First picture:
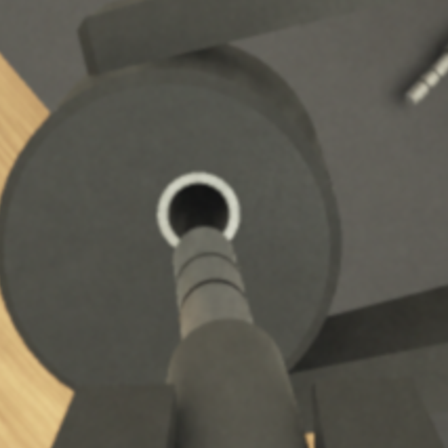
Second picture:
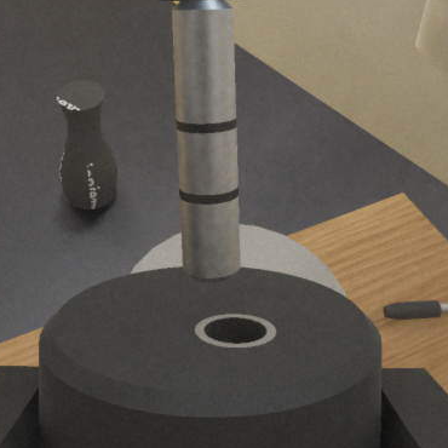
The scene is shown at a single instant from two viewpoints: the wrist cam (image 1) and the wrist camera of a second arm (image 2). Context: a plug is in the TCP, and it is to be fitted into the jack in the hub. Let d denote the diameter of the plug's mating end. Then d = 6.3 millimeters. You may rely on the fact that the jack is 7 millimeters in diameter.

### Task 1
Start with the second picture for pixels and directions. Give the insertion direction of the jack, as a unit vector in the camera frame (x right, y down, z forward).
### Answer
[-0.01, 1.00, 0.05]
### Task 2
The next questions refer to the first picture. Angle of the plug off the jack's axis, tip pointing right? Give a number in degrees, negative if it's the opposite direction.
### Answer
-6
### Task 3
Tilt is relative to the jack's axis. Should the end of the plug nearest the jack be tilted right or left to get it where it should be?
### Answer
right
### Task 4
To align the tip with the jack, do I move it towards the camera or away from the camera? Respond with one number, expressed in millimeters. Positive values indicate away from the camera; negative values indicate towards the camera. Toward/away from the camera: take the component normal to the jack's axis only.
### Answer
-2.4
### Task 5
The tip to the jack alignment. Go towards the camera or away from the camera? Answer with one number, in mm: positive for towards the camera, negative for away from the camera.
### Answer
+2.4
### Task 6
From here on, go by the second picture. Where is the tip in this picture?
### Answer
[211, 274]
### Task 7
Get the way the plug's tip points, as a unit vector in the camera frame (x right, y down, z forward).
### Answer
[0.03, 0.99, 0.14]
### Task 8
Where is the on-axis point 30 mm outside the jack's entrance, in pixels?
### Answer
[238, 58]
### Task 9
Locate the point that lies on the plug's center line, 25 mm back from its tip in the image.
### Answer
[203, 47]
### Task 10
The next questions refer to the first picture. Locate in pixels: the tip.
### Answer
[203, 254]
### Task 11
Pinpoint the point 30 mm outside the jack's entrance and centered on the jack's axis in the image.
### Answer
[185, 310]
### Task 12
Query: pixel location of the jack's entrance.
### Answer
[198, 213]
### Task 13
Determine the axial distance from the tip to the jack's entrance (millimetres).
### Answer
6.3 mm
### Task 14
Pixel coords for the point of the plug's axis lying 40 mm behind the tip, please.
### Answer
[237, 436]
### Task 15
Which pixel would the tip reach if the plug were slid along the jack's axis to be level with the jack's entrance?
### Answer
[205, 237]
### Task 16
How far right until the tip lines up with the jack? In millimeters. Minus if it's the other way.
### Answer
-1.0
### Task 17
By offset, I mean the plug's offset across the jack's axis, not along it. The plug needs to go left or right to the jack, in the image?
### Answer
Left
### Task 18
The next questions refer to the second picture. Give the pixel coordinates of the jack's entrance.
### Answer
[235, 330]
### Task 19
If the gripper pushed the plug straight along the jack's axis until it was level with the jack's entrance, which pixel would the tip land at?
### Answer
[211, 330]
